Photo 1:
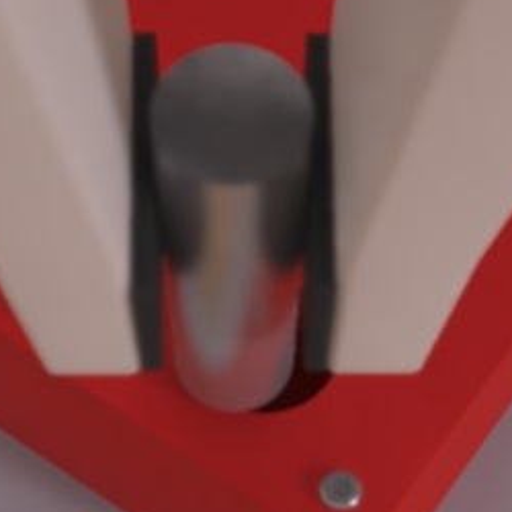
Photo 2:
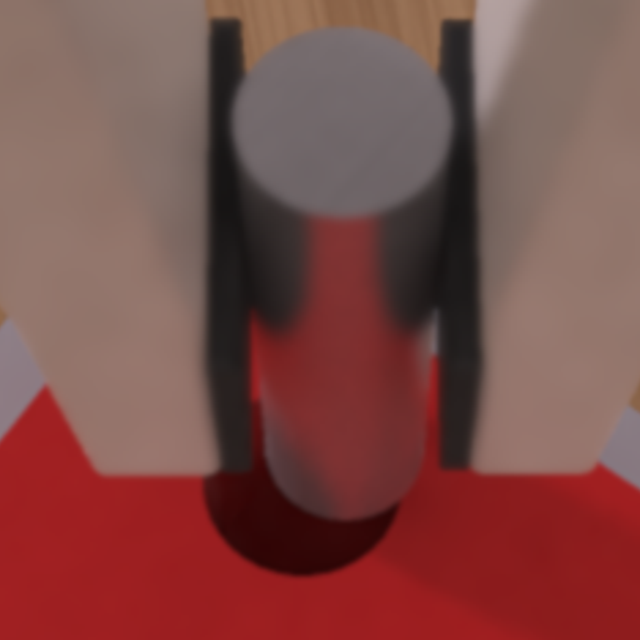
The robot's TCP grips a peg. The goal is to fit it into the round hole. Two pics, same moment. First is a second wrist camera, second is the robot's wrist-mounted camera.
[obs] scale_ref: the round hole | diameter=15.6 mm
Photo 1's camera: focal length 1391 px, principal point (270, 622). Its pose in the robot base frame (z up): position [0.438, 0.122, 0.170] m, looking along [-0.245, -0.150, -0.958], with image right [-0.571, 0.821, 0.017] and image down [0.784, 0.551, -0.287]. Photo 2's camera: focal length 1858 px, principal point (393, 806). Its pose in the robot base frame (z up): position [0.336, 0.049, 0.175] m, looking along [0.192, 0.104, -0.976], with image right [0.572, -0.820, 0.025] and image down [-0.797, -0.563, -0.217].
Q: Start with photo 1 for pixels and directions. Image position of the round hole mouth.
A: (265, 345)
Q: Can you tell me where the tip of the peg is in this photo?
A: (233, 356)
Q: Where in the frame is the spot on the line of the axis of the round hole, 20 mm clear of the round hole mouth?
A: (268, 239)
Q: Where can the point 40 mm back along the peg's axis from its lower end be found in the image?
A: (231, 122)
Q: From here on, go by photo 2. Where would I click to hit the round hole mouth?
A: (302, 481)
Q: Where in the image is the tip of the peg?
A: (345, 446)
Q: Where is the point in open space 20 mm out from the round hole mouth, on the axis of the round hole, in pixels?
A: (295, 365)
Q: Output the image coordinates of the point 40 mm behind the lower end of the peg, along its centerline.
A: (342, 132)
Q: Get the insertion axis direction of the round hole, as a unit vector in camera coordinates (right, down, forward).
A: [-0.03, 0.22, 0.98]
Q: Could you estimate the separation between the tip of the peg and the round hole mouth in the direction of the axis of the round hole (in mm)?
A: 1.7 mm
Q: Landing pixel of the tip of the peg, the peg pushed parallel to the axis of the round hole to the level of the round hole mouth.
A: (345, 455)
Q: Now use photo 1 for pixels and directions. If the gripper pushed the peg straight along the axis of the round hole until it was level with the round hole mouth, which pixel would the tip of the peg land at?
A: (234, 364)
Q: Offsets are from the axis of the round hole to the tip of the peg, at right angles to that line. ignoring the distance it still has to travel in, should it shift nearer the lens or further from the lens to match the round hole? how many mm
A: further from the lens, 2.2 mm
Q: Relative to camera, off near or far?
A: Near
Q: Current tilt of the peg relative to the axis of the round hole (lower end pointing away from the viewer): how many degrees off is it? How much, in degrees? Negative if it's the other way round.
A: 2.1
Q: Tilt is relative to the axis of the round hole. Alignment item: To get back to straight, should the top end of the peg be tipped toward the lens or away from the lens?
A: The top end should be tipped 2.1° away from the lens.
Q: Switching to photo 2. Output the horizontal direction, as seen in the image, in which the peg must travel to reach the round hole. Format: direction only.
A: left
